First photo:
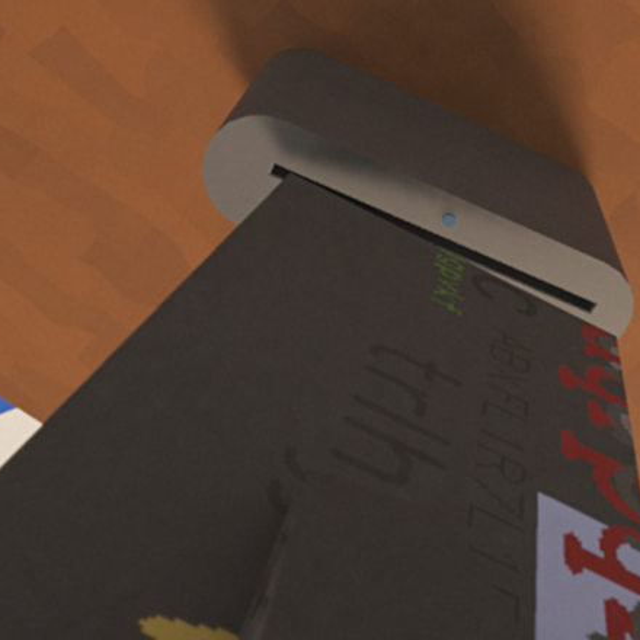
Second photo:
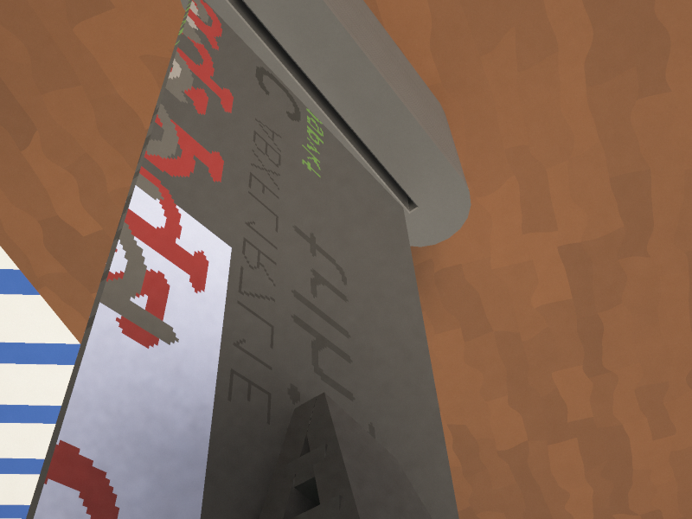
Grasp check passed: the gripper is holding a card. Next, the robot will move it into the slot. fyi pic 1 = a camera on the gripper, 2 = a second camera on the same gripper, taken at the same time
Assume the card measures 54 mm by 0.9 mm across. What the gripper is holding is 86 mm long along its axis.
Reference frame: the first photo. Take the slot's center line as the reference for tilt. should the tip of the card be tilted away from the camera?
no
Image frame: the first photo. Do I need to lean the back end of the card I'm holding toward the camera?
No.
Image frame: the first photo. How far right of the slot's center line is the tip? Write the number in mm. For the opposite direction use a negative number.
2.4
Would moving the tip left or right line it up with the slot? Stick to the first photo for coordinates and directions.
left
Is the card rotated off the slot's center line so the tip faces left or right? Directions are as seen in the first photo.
right
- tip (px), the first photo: (453, 256)
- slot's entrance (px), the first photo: (437, 240)
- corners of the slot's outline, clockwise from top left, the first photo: (277, 165), (593, 302), (587, 311), (273, 175)
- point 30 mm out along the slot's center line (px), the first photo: (434, 350)
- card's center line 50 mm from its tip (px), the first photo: (399, 454)
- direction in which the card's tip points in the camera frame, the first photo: [0.18, -0.41, 0.90]
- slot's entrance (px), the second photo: (325, 106)
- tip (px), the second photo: (311, 114)
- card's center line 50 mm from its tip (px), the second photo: (316, 343)
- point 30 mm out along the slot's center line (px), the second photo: (320, 189)
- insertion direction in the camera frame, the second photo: [0.00, -0.58, 0.81]
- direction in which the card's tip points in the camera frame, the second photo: [-0.05, -0.69, 0.72]
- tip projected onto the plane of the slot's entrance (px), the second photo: (312, 102)
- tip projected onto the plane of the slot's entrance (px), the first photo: (453, 239)
